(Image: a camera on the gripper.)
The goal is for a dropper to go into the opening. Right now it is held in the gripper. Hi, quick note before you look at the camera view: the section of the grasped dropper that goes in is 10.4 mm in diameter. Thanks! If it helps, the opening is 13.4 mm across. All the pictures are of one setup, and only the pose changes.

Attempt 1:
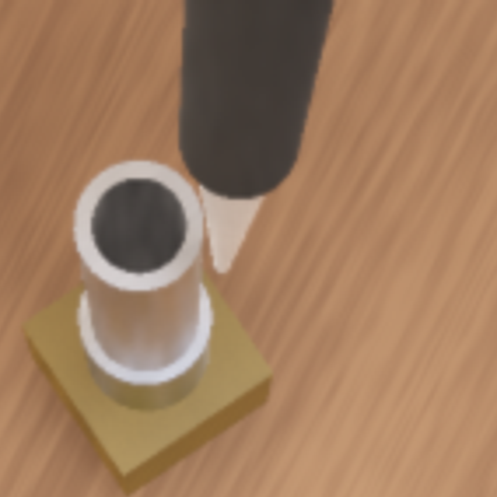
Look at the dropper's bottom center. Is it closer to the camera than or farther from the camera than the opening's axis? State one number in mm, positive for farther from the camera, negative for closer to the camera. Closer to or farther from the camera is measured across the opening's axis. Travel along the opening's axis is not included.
-5.5
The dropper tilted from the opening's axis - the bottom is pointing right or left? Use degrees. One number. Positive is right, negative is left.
-1
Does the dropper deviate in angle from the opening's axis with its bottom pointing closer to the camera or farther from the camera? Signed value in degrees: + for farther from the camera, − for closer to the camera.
0
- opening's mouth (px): (139, 225)
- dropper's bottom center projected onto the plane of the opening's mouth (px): (221, 266)

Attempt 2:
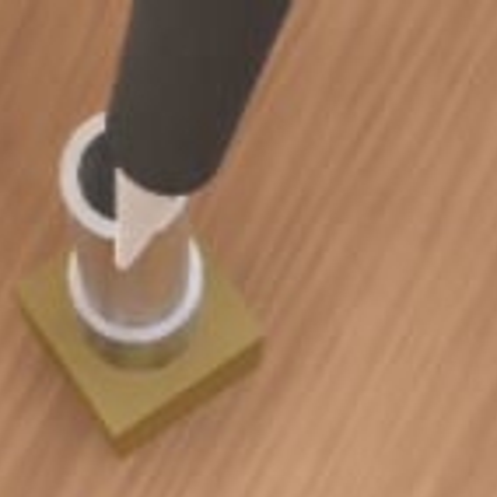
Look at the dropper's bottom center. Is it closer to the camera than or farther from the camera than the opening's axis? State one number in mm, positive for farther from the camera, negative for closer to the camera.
-12.1
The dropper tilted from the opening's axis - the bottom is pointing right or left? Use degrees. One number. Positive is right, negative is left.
-13
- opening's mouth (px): (125, 174)
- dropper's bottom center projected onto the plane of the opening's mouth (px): (123, 262)

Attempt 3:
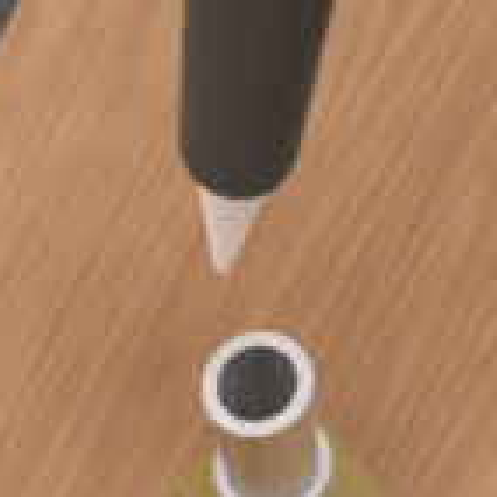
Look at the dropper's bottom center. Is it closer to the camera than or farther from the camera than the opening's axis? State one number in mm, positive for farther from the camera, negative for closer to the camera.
3.7
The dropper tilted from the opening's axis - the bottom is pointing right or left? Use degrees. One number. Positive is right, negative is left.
-10
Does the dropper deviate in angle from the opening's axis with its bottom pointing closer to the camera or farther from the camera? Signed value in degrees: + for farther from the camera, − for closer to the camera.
11
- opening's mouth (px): (257, 383)
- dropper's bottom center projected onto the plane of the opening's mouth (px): (242, 366)

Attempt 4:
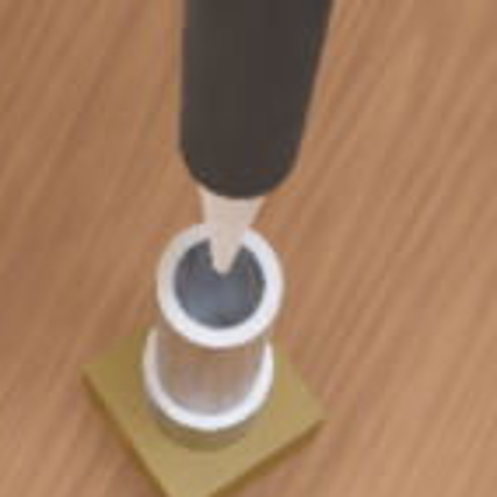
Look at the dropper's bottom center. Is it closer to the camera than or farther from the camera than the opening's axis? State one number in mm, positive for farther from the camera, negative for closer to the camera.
0.0
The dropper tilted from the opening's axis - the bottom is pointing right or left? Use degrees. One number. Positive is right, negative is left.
0
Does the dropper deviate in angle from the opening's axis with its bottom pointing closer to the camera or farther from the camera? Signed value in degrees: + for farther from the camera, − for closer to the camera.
0
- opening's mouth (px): (219, 283)
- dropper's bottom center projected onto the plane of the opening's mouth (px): (219, 283)

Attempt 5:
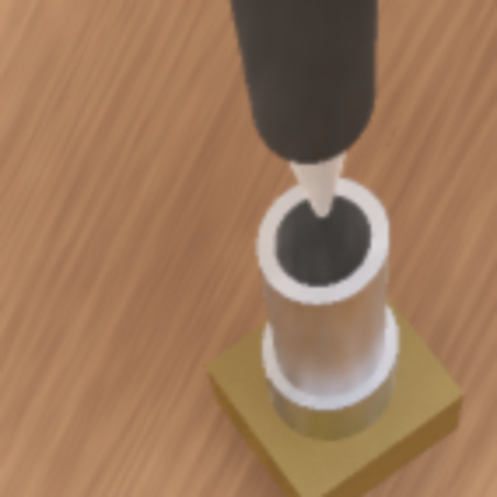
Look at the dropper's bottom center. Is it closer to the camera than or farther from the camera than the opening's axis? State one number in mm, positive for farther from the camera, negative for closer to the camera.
4.4
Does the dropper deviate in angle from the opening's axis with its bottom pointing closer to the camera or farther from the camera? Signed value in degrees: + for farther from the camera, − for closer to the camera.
11
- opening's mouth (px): (322, 240)
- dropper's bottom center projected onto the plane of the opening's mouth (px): (322, 210)
